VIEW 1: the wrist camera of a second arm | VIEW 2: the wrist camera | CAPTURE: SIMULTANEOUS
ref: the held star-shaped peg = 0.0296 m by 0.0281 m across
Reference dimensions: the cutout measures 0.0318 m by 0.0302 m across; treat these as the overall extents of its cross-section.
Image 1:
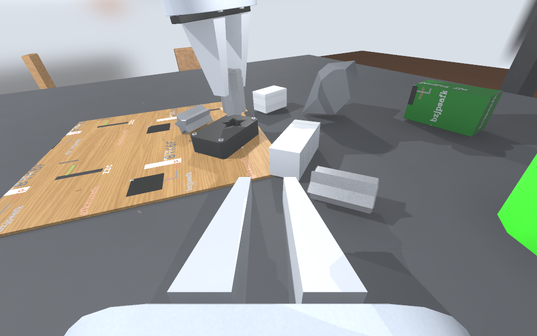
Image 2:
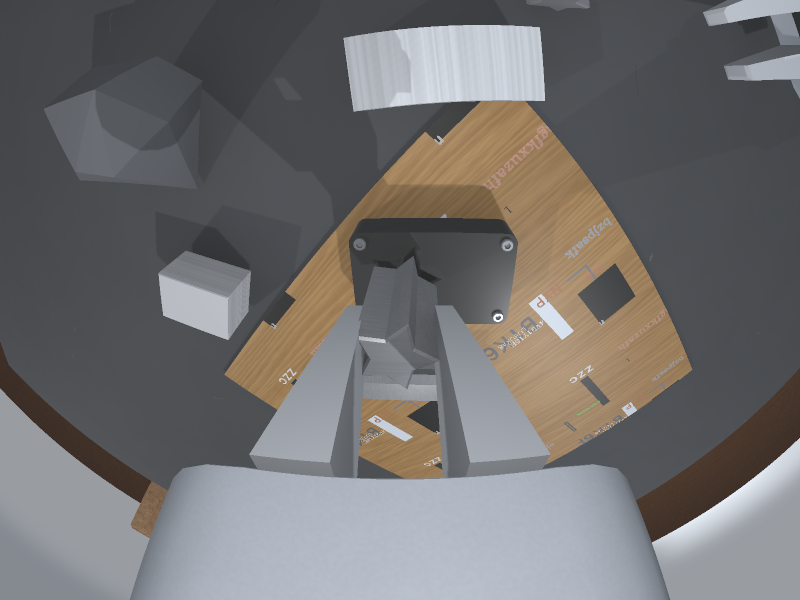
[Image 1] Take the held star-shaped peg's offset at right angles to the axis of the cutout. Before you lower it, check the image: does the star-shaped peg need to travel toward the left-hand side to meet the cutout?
Yes
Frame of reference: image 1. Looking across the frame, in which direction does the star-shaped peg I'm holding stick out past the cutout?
To the right.
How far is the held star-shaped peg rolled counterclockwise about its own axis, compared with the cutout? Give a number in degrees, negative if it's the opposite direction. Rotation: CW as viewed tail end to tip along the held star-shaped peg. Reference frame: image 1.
-2
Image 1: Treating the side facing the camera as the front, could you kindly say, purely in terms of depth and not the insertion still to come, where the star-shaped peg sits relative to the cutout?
In front of it
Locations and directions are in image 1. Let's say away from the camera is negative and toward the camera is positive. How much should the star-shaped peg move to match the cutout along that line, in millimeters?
-3.1 mm
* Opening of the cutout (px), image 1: x=233, y=122
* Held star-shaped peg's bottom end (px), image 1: x=234, y=113
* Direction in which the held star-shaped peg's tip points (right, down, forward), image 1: [0.05, 0.82, 0.56]
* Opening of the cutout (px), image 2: x=404, y=279
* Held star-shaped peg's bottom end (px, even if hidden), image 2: x=402, y=284
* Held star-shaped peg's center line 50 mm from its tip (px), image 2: x=393, y=357
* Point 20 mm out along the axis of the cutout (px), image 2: x=401, y=300
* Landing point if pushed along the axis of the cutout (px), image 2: x=404, y=270
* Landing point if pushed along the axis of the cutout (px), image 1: x=236, y=123
